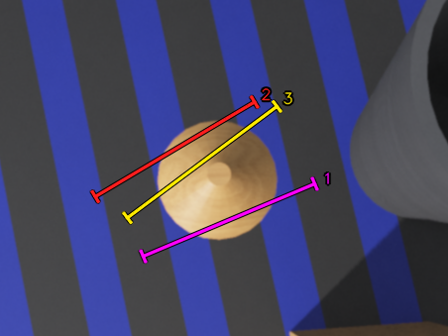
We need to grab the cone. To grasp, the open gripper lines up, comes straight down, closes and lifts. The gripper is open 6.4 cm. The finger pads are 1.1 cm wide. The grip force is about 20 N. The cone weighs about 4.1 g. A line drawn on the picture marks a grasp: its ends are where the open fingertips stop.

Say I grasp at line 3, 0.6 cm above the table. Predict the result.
It slips out of the fingers as they lift.
